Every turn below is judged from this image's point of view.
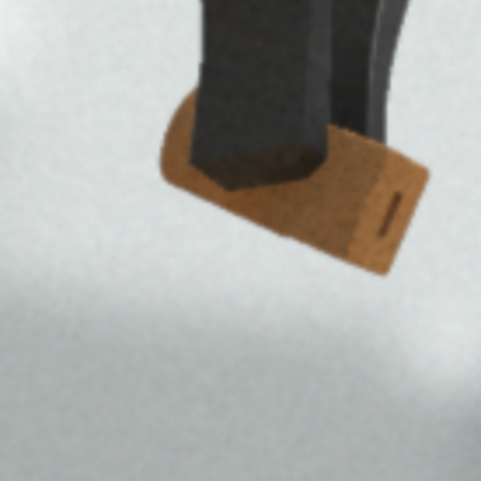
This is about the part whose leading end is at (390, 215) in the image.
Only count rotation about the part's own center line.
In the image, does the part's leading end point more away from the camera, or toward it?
toward
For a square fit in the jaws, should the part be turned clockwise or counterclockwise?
clockwise
